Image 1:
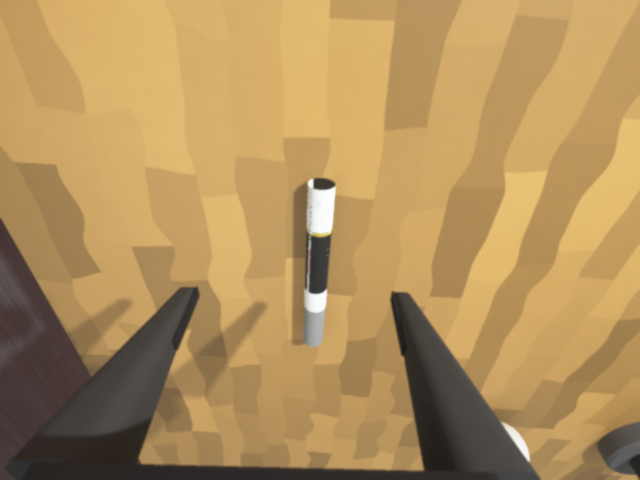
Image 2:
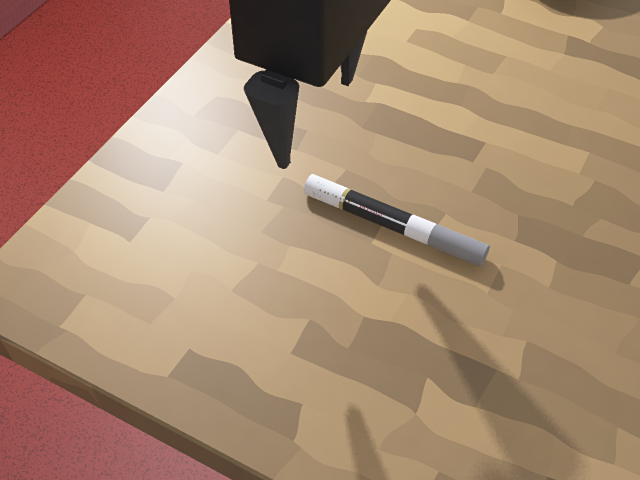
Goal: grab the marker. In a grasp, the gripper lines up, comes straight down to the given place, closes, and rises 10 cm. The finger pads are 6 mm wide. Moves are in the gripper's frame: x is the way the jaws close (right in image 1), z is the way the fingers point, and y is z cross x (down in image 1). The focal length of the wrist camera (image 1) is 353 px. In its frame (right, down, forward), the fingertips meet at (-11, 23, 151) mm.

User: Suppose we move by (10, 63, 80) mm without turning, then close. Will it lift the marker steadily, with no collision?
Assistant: Yes

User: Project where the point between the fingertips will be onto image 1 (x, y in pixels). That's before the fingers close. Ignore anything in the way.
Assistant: (318, 276)

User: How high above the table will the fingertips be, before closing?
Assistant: 5 mm
